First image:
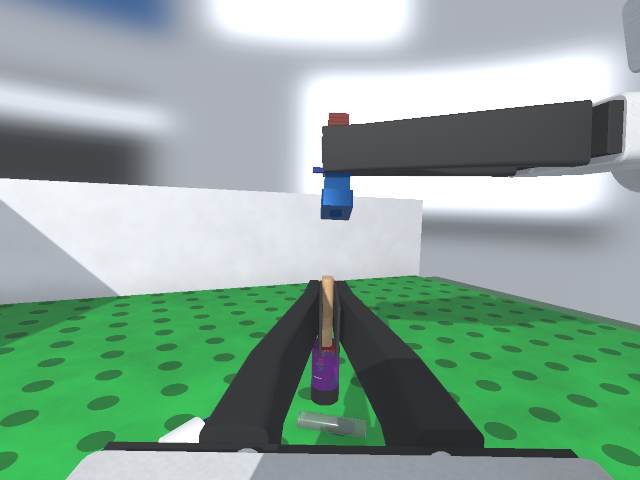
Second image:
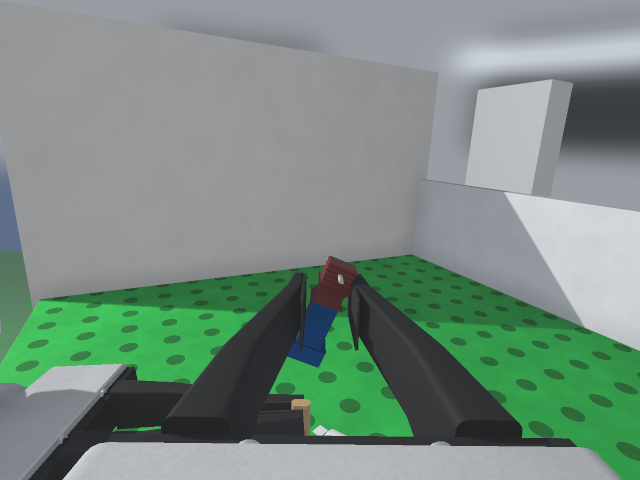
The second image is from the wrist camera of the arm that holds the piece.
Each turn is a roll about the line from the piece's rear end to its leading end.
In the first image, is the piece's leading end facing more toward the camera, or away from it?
Toward
